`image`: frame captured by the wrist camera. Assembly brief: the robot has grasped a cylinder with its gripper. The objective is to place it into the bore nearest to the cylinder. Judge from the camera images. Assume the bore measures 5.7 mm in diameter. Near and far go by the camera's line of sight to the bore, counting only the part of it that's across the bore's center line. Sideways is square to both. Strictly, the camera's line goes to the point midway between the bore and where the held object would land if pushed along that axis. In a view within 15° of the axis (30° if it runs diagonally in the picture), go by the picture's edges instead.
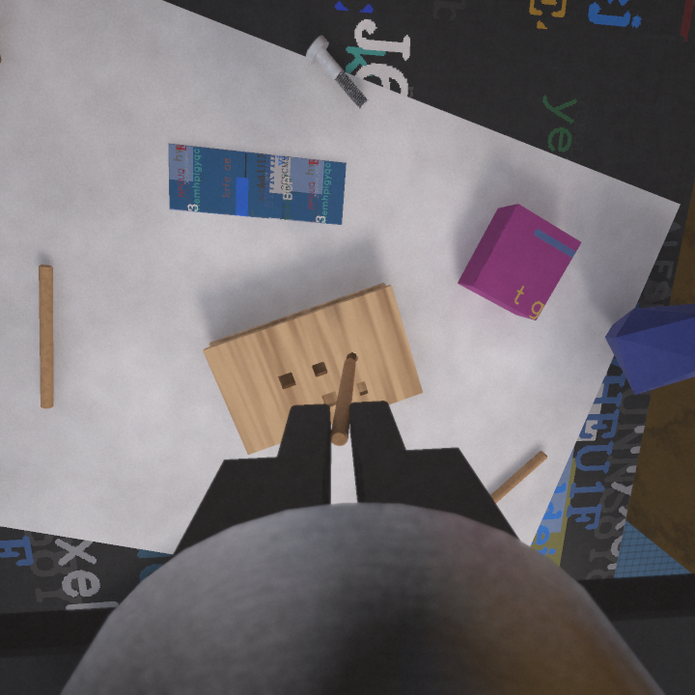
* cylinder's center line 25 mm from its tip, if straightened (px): (357, 379)
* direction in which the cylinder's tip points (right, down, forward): [0.06, -0.28, 0.96]
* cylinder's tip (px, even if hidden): (349, 363)
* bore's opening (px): (352, 358)
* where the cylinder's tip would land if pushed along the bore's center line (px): (346, 355)
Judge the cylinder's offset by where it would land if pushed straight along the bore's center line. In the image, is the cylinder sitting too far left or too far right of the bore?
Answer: Left
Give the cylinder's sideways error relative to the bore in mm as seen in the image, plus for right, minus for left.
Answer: -2 mm
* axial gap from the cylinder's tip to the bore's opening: 15 mm
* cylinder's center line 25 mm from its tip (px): (347, 382)
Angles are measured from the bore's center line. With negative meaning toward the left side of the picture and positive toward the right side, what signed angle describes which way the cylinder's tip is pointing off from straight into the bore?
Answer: +10°
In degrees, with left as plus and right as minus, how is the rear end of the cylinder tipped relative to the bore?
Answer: +10°
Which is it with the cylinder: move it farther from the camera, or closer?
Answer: Move it farther from the camera, 3 mm.
